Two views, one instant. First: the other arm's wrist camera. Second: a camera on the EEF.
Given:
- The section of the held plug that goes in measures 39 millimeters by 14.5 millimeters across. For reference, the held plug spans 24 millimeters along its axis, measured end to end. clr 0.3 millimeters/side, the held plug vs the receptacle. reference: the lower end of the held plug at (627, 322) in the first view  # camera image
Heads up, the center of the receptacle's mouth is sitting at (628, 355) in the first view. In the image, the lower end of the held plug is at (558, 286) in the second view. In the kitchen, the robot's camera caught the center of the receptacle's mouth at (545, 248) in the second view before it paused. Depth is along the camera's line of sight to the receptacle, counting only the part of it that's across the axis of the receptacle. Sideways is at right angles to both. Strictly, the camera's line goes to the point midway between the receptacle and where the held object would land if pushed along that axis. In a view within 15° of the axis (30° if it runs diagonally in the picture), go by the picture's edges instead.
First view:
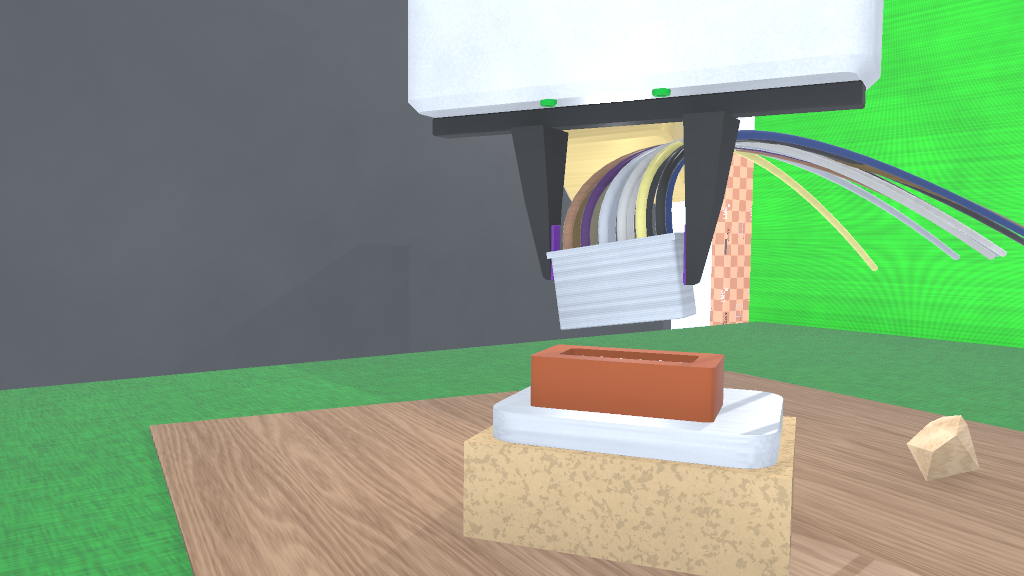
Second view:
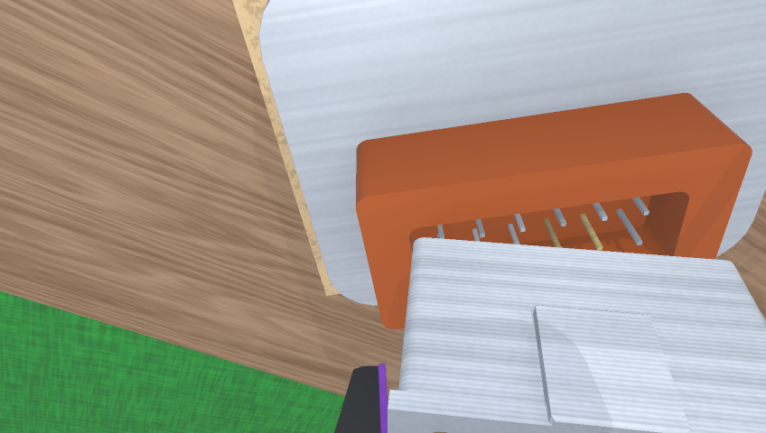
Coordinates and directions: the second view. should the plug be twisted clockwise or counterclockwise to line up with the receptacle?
counterclockwise

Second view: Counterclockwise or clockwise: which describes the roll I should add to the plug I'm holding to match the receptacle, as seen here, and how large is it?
Counterclockwise, 8°.

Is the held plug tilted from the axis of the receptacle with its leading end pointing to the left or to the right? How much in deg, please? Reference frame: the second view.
8° right

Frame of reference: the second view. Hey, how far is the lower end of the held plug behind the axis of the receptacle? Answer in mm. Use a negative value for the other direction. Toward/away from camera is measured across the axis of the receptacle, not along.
-2.5

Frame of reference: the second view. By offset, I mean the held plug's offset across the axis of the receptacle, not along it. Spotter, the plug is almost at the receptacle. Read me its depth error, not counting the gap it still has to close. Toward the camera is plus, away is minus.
+2.5 mm

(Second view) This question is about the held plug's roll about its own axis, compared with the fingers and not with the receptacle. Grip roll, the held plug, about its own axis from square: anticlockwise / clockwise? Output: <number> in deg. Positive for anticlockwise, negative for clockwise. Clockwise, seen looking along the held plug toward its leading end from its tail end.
0

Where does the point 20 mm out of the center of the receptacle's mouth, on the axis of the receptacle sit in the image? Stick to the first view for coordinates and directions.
(629, 288)

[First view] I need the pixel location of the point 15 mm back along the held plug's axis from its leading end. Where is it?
(620, 272)

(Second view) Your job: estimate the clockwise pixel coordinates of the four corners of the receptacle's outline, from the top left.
(408, 229), (691, 189), (670, 266), (419, 299)

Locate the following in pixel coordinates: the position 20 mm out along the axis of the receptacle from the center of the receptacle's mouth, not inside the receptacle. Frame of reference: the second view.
(592, 361)

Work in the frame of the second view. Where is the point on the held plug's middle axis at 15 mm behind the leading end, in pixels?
(578, 387)

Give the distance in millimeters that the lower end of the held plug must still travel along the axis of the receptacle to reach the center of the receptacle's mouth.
9.7 mm

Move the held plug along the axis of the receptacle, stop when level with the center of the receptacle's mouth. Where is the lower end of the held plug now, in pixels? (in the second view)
(538, 238)

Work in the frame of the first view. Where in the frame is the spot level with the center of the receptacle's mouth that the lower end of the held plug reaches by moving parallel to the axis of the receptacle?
(626, 353)

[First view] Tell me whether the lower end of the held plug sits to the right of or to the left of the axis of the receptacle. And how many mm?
0.5 mm left
